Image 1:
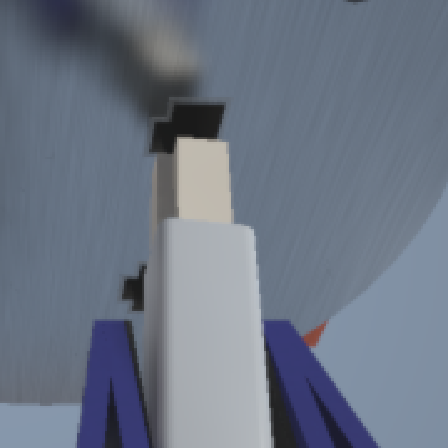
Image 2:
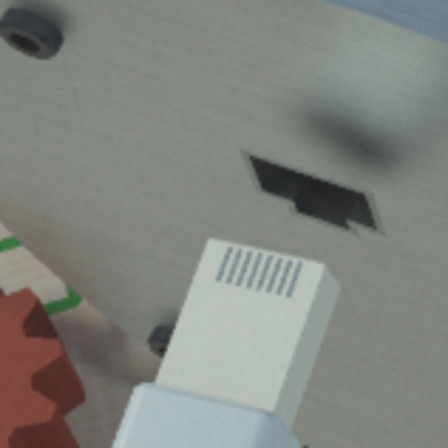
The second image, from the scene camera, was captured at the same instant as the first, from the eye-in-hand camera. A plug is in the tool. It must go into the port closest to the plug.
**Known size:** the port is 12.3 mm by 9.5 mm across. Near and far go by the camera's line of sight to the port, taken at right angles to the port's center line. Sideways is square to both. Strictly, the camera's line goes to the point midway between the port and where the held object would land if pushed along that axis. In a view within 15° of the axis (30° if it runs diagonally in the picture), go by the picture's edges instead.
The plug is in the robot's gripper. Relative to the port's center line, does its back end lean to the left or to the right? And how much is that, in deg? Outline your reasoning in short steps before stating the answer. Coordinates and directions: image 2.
Tip at (276, 260)
10 mm back along its center line: (239, 361)
If it were straight, that would be at (225, 352)
The difference has a component of 16.8 px to the right
At about 10.83 px/mm, that's 16.8 / 10.83 = 1.6 mm
Its back end leans asin(1.6 / 10) = 9° that way, so its tip points to the left
Answer: Right, 9°
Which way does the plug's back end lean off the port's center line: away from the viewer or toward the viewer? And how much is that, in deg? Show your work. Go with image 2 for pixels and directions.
If it were straight, the plug would be seen about 70° from end-on
It's seen about 76° from end-on
Its back end leans 76 - 70 = 6° away from the viewer, so its tip points toward the viewer
Answer: Away, 6°
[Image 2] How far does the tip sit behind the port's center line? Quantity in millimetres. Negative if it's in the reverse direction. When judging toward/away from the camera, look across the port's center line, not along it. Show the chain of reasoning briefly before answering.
Image 2: tip at (276, 260), port at (313, 192)
Image 1: tip at (193, 167), port at (192, 137)
Let g be the gap along the axis, d the offset away from image 2's camera, and s the offset to the right in image 2
s ≈ 0.0 mm
In image 2 it looks 7.2 mm out along the axis: 0.93 g + 0.35 d = 7.2
In image 1 it looks 4.1 mm out along the axis: 0.66 g - 0.53 d + 0.54 s = 4.1
Solving: g = 7.3 mm, d = 1.3 mm
Answer: +1.3
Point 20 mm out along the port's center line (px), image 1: (220, 235)
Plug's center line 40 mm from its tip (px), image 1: (202, 433)
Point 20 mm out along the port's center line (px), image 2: (212, 375)
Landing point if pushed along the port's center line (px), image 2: (311, 196)
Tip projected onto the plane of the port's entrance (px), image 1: (184, 135)
